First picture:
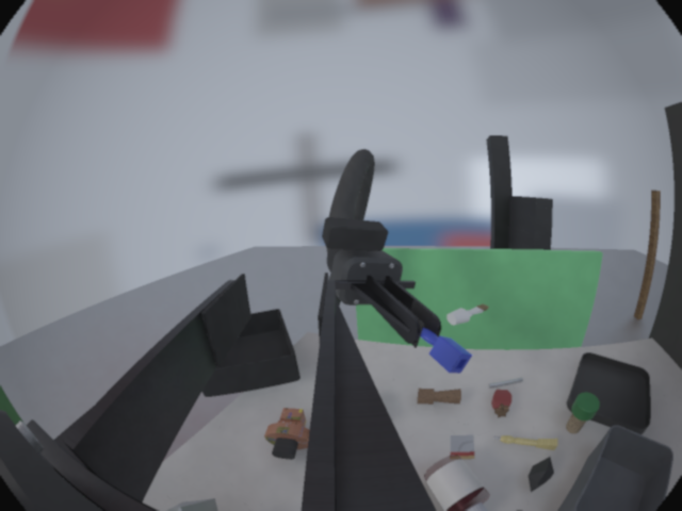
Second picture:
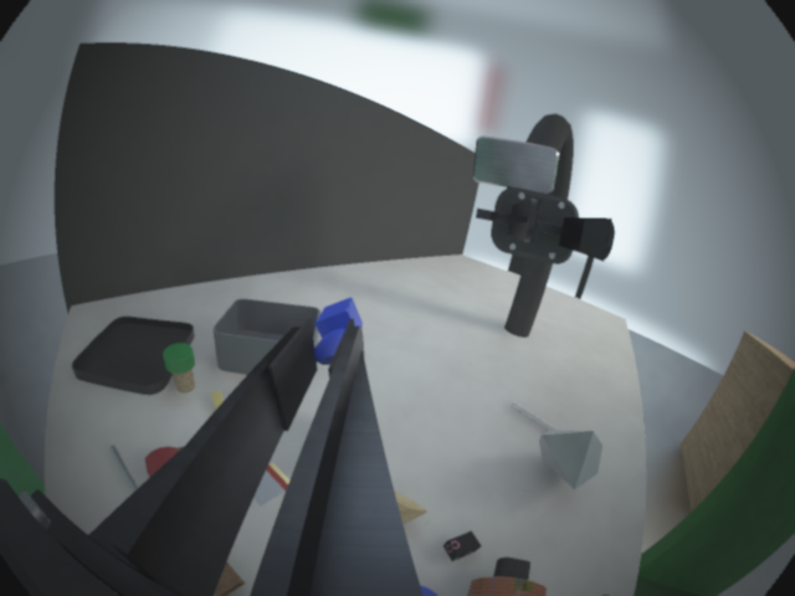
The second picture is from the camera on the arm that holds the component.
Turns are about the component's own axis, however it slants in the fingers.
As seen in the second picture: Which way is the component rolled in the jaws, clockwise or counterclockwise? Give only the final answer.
counterclockwise
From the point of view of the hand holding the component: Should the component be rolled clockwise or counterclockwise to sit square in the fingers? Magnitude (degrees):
19° clockwise
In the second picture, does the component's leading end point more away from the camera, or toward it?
away
